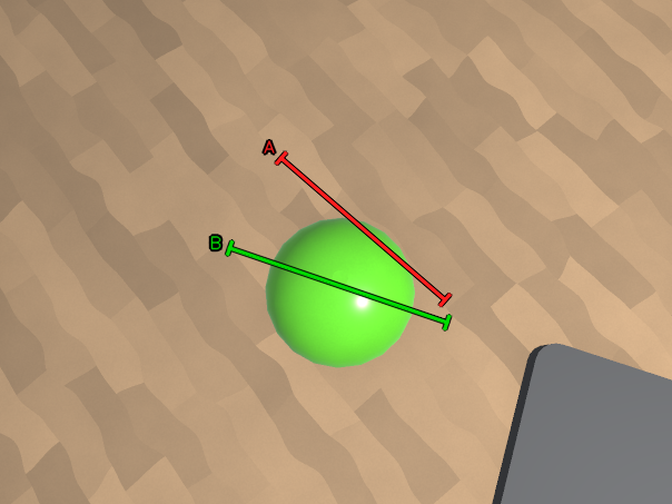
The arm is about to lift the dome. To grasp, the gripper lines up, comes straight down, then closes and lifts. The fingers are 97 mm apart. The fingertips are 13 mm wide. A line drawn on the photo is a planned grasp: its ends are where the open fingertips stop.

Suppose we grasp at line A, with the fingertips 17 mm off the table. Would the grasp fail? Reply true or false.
true
